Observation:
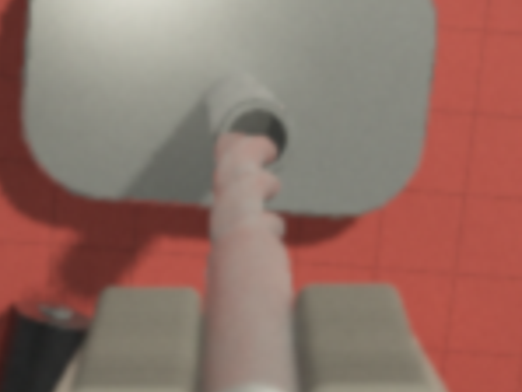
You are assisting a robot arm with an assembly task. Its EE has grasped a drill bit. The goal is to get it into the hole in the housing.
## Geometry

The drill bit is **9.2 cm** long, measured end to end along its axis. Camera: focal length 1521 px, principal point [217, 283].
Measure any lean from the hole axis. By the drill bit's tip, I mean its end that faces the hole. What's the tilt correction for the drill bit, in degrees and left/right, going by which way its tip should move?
4° left
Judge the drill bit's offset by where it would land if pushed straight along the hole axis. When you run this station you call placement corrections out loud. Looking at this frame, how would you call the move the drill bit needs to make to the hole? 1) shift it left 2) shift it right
2
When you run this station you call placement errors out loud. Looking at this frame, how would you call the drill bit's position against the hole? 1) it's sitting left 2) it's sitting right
1
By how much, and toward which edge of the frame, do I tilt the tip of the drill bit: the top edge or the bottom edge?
3° toward the bottom edge
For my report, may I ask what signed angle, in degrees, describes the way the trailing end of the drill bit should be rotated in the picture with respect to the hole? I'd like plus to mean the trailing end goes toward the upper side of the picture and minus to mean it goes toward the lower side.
+3°
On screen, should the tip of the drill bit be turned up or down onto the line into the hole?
down
